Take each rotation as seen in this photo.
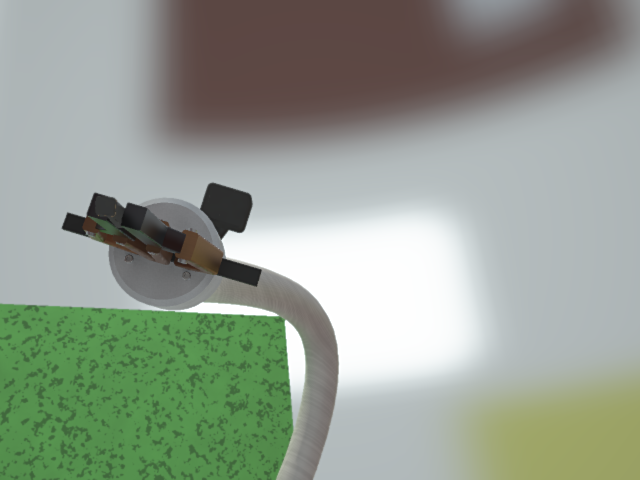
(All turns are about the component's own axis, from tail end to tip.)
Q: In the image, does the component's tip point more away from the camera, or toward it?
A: Toward

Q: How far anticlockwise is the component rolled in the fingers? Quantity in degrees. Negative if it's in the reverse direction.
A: 13
